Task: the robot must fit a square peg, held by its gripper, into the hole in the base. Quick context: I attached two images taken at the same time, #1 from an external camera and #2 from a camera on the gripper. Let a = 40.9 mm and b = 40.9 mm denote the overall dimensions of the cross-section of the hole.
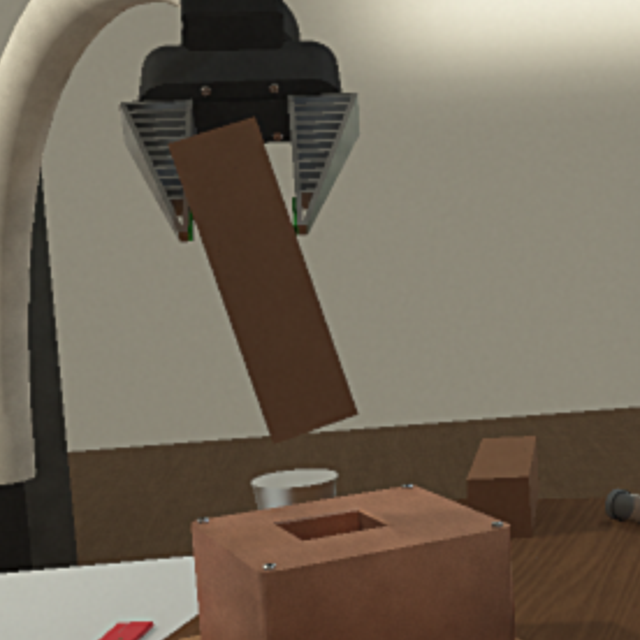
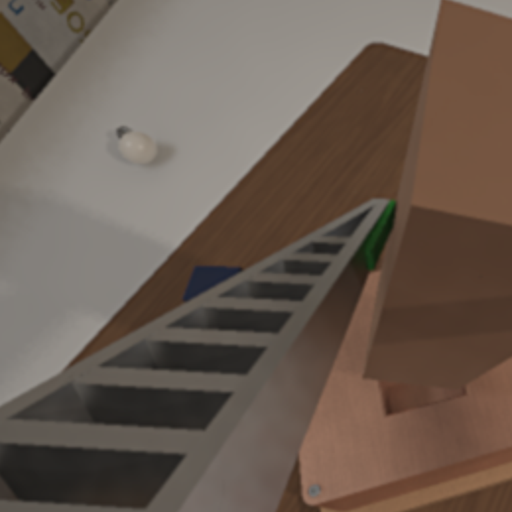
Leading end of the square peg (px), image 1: (316, 427)
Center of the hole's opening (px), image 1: (332, 523)
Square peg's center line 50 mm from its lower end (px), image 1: (280, 323)
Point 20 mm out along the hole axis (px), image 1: (329, 480)
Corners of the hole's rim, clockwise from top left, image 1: (274, 522), (357, 508), (390, 524), (304, 540)
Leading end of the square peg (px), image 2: (416, 337)
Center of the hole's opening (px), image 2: (418, 365)
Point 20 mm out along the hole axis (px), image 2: (414, 351)
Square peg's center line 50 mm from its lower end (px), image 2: (439, 300)
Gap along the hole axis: 45 mm
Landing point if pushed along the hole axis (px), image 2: (425, 371)
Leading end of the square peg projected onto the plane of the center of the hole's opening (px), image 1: (323, 523)
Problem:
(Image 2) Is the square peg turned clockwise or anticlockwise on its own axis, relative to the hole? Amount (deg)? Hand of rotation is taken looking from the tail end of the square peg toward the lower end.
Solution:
Clockwise, 19 deg
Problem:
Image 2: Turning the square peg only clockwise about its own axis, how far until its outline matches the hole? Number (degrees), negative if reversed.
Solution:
-19
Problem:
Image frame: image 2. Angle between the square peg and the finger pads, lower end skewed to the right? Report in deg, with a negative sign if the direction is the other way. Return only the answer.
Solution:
-15
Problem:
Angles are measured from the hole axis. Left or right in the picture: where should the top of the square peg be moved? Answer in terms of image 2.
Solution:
Left
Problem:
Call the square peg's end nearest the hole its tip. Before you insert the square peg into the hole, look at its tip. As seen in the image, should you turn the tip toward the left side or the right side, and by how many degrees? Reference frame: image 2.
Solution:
The right side, 11 degrees
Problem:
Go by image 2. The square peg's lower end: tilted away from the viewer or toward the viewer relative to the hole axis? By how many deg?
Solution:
Away, 12 deg
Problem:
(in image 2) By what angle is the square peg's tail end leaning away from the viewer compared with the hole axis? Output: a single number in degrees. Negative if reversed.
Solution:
-12
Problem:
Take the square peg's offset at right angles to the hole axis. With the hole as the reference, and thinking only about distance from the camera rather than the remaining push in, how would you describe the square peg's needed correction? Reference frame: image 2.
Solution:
Further from the camera
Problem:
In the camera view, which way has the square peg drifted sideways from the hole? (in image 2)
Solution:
To the right
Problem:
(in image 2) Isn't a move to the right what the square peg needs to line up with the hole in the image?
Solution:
No
